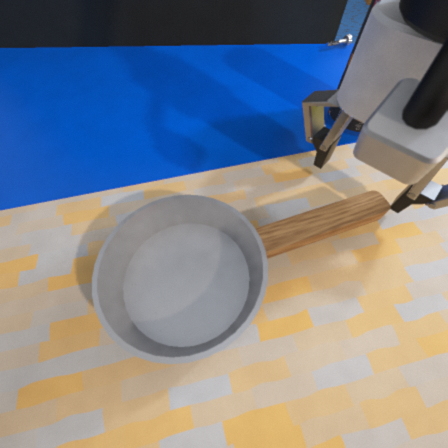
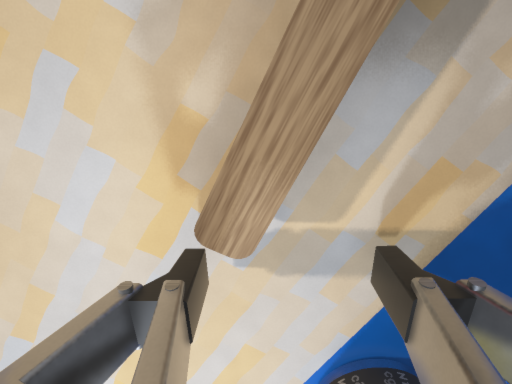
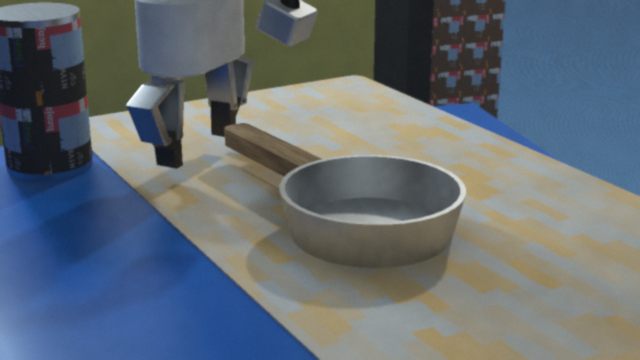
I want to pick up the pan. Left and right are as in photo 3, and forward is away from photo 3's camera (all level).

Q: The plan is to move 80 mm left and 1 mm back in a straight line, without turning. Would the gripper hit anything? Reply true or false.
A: true
